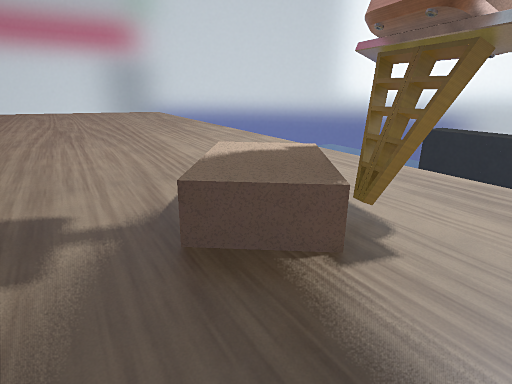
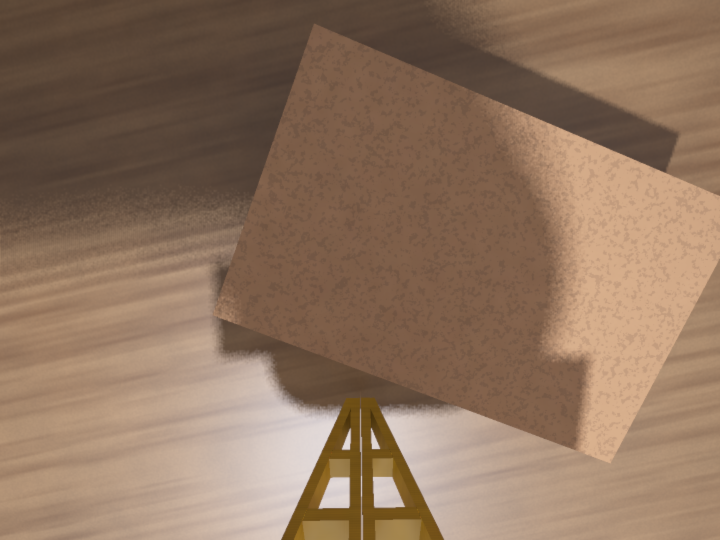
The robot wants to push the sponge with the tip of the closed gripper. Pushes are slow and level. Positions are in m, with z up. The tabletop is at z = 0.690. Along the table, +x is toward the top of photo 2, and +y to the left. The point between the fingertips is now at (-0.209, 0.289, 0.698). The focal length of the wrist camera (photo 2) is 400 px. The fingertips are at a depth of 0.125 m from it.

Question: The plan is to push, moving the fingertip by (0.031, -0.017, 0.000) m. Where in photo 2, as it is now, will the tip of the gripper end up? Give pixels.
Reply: (416, 309)

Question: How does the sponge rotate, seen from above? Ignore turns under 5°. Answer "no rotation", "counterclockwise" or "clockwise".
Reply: no rotation

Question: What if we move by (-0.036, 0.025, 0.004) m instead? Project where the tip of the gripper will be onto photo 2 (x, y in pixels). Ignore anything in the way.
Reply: (282, 518)

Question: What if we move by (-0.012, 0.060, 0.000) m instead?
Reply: (170, 443)
